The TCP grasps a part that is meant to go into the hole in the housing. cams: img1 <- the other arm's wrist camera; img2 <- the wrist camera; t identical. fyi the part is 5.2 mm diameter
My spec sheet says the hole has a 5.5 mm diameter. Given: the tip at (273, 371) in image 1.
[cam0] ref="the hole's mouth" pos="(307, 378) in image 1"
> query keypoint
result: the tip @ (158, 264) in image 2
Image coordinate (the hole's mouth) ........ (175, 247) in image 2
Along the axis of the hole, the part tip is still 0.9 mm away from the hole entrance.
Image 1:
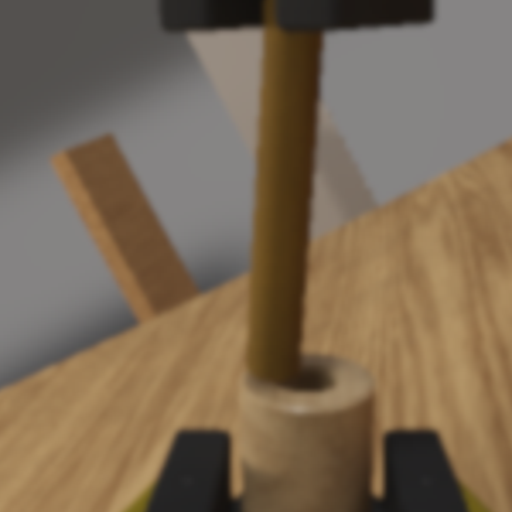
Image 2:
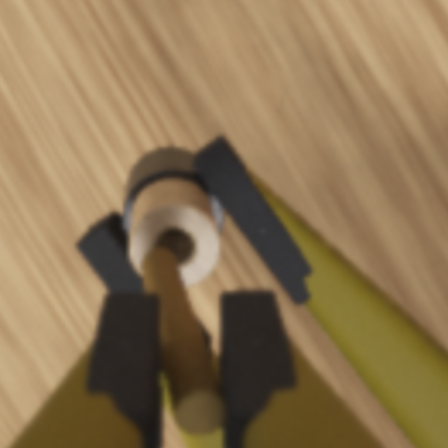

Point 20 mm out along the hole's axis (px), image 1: (307, 171)
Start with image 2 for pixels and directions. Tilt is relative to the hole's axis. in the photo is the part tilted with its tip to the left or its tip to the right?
left
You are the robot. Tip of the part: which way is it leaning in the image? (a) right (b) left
b
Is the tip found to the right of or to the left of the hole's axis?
Left
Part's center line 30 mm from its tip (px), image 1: (292, 49)
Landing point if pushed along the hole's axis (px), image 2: (158, 262)
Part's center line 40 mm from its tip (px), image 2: (194, 390)
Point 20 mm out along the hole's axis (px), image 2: (180, 298)
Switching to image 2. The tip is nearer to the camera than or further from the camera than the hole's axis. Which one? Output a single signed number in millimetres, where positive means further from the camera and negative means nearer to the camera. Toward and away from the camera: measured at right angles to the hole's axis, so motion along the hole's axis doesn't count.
+2
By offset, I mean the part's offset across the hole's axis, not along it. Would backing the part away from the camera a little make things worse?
Yes
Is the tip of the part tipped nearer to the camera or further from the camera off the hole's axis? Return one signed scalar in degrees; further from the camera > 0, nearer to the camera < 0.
0
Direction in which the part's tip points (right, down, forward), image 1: [-0.07, 0.98, 0.17]
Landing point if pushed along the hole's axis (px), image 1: (273, 379)
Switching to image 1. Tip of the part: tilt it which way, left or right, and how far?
4° to the right
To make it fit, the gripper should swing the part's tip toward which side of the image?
Right
